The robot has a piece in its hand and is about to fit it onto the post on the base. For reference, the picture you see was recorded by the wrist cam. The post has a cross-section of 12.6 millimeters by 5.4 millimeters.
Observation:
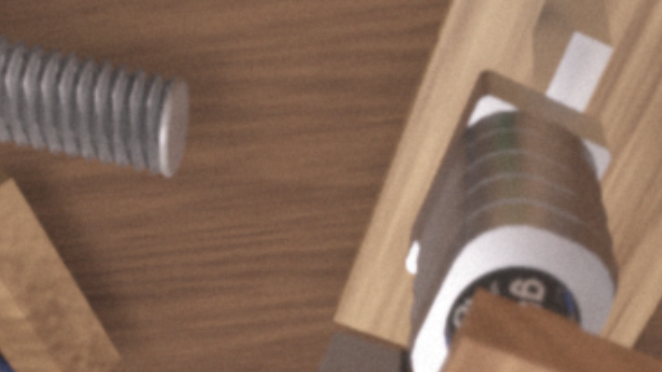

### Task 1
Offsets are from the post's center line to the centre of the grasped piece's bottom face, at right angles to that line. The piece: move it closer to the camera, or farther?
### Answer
Closer
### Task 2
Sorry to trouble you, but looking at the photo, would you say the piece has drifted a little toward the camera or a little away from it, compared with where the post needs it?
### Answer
away
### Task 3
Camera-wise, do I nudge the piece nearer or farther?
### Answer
nearer
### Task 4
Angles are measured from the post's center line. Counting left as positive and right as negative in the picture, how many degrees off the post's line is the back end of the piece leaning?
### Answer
-2°
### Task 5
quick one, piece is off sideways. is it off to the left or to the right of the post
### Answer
to the left
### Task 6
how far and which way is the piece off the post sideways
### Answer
9 mm left
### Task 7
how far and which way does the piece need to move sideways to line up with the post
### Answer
9 mm right
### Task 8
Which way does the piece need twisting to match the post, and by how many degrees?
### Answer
Counterclockwise, 2°
